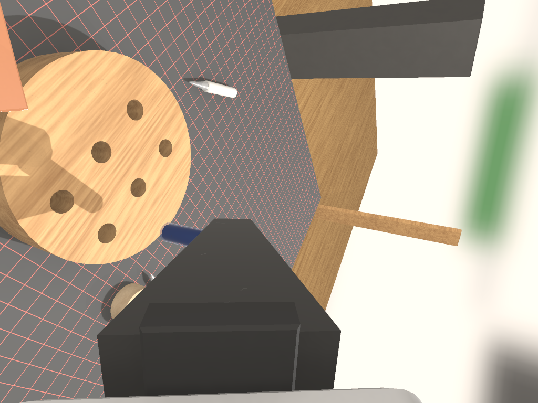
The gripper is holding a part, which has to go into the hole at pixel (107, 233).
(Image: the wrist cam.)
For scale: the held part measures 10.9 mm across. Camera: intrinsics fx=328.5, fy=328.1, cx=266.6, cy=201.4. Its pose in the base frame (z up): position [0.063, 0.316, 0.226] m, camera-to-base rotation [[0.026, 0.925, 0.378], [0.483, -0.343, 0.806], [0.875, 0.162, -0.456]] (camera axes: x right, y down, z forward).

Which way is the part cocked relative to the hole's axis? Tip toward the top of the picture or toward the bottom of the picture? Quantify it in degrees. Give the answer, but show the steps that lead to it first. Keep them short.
Tip at (165, 231)
10 mm back along its center line: (179, 234)
If it were straight, that would be at (179, 235)
The difference has a component of 0.8 px toward the top of the picture
At about 1.81 px/mm, that's 0.8 / 1.81 = 0.4 mm
Its rear end leans asin(0.4 / 10) = 2° that way, so its tip points toward the bottom of the picture
Final answer: Down, 2°
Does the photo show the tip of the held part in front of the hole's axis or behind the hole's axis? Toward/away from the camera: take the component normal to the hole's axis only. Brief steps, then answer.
Tip at (165, 231), hole at (107, 233)
Gap along the axis ≈ 35.8 mm
Pushed straight in, it lands at (123, 220)
Its miss has a component of 10.6 px away from the viewer
Scale that way ≈ 1.36 px/mm
Offset = 10.6 / 1.36 = 7.8 mm
Final answer: Behind
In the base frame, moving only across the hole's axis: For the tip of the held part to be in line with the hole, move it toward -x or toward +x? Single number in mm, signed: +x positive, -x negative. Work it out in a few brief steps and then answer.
Move toward the bottom of the picture ≈ 10.4 mm, along [0.79, -0.62, 0.00]
Move away from the viewer ≈ -7.8 mm, along [0.62, 0.79, 0.00]
x: 10.4 × 0.79 + -7.8 × 0.62 = 3.4 mm
Final answer: 3.4
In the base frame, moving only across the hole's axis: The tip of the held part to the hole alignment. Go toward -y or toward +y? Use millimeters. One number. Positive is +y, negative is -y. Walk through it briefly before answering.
Move toward the bottom of the picture ≈ 10.4 mm, along [0.79, -0.62, 0.00]
Move away from the viewer ≈ -7.8 mm, along [0.62, 0.79, 0.00]
y: 10.4 × -0.62 + -7.8 × 0.79 = -12.6 mm
Final answer: -12.6
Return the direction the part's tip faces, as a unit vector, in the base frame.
[0.02, -0.05, -1.00]
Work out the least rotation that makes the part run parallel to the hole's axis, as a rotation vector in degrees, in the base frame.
[3, 1, 0]
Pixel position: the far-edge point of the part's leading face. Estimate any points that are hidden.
(171, 233)
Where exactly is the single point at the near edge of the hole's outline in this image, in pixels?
(98, 231)
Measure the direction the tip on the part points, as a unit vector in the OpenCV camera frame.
[-0.90, -0.13, 0.42]
